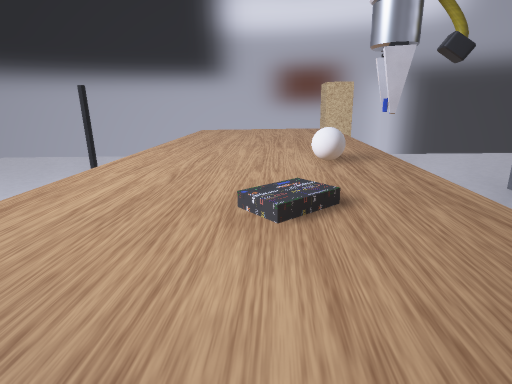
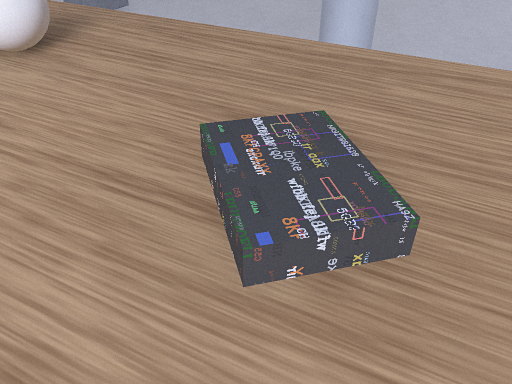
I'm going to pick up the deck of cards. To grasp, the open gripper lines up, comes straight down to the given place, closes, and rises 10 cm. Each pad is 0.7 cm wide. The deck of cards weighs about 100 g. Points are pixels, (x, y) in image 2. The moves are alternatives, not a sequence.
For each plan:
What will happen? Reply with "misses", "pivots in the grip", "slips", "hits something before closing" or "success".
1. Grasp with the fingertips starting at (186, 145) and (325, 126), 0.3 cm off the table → misses
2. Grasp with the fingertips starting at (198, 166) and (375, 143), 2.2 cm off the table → misses
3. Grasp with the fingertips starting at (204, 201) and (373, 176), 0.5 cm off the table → success
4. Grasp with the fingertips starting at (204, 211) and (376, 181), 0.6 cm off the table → success
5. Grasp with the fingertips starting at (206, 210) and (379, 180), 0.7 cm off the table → success
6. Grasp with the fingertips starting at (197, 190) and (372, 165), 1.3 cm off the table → success
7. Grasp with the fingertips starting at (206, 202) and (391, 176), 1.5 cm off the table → success
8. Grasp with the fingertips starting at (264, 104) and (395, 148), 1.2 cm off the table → slips
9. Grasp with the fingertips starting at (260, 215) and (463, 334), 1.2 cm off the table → hits something before closing
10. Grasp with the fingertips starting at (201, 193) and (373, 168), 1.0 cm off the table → success
